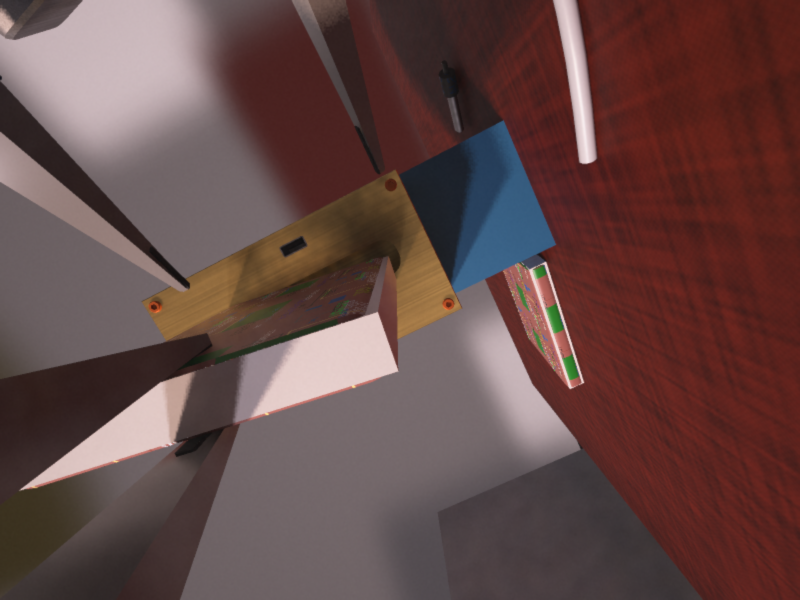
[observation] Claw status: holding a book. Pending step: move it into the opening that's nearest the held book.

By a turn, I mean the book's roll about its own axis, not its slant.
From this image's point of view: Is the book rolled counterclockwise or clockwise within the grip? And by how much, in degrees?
0.0°
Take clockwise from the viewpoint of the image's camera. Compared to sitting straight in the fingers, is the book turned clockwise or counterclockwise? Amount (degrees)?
0.0°
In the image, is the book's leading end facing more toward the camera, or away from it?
away
